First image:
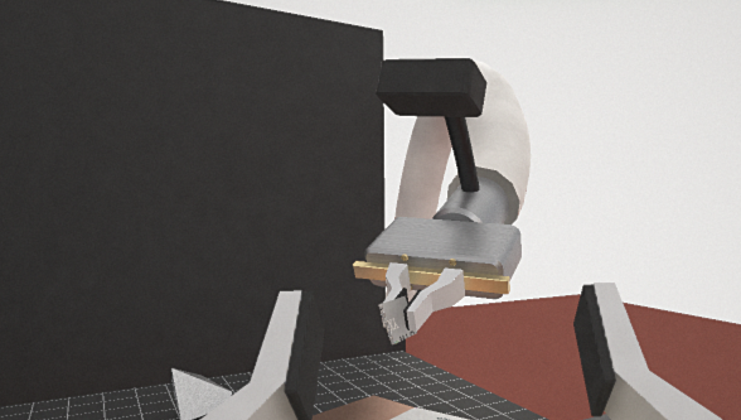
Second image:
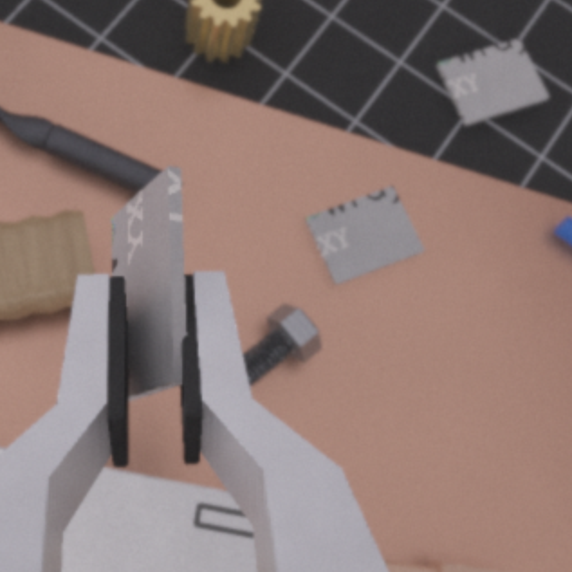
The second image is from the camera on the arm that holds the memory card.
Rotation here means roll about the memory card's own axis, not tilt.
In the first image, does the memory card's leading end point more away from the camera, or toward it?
toward
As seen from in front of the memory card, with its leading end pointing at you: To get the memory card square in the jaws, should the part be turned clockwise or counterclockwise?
clockwise
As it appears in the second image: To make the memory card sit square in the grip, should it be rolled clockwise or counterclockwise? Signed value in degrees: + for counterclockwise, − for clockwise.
+23
